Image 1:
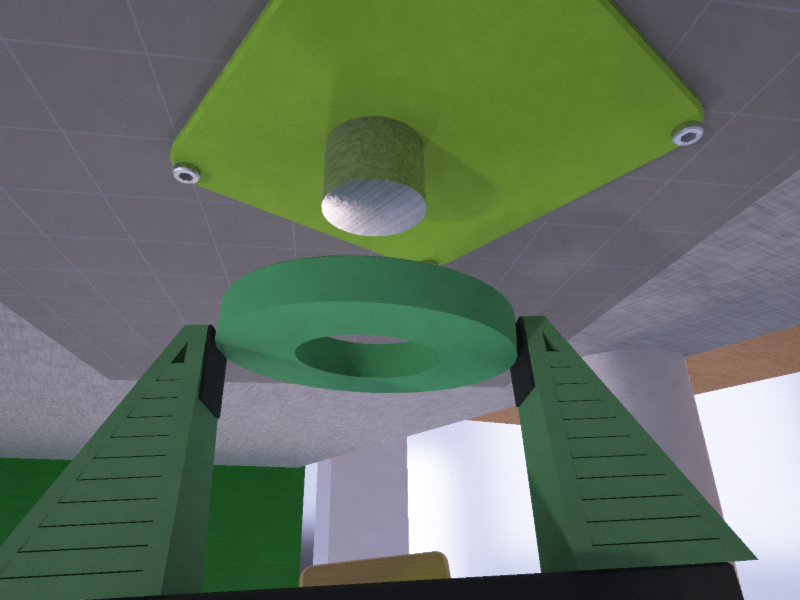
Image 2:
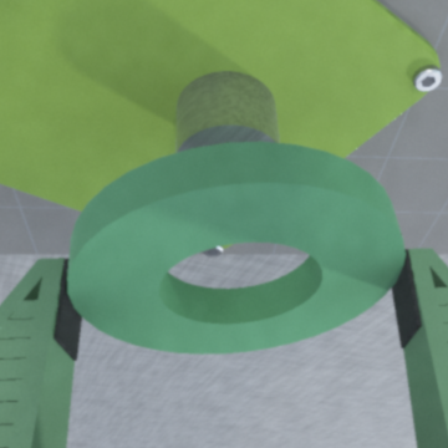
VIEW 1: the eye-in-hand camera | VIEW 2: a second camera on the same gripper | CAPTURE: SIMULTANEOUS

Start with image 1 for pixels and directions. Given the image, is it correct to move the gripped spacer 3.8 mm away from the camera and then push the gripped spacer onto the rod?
Not yet. That move goes the wrong way. Tilt the gripped spacer's rear end 3° right, pivoting on its leading end. Shift the gripped spacer 3.8 mm toward the camera. Then push it straight on.
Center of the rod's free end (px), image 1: (374, 210)
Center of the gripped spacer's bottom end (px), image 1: (370, 321)
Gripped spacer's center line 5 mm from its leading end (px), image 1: (368, 343)
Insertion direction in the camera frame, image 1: [-0.02, -0.91, 0.40]
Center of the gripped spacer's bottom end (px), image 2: (237, 249)
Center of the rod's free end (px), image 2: (229, 162)
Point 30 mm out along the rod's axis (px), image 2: (235, 280)
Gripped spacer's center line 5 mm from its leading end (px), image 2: (240, 272)
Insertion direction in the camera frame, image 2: [-0.09, -0.82, 0.57]
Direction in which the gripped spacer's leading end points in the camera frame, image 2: [-0.13, -0.81, 0.57]
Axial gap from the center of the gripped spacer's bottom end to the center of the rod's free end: 25.5 mm
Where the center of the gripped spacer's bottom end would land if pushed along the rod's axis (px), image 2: (232, 151)
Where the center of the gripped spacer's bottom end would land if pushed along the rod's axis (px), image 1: (371, 219)
